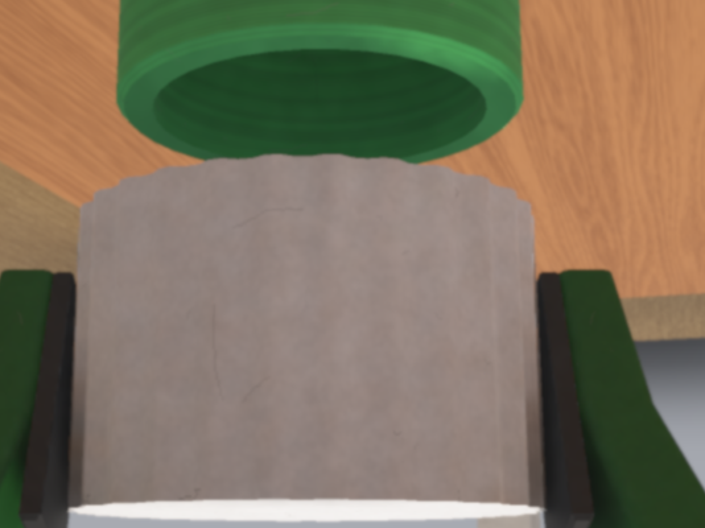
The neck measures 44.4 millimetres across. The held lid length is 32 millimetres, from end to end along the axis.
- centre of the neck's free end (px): (319, 114)
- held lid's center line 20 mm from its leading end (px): (306, 401)
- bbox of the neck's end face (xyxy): [124, 35, 514, 173]
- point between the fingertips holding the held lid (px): (306, 304)
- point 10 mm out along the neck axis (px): (319, 202)
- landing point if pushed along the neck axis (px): (306, 136)
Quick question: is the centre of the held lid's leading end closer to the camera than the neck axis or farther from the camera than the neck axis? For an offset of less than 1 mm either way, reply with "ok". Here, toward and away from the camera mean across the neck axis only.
farther
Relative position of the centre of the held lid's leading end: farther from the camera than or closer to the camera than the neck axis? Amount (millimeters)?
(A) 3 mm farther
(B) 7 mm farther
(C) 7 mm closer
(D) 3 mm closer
B
